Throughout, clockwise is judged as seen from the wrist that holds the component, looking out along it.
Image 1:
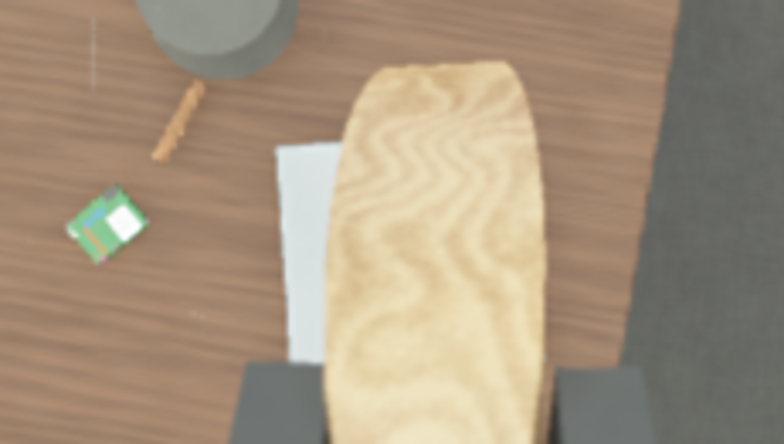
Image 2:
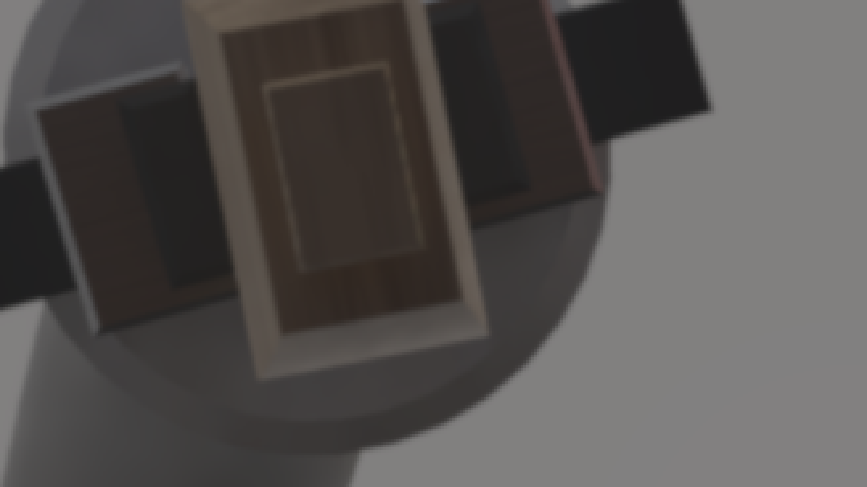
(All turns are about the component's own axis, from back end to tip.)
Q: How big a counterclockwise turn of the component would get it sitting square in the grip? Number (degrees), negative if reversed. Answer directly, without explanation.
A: -5

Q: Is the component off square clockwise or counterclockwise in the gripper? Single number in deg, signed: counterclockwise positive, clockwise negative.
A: 5
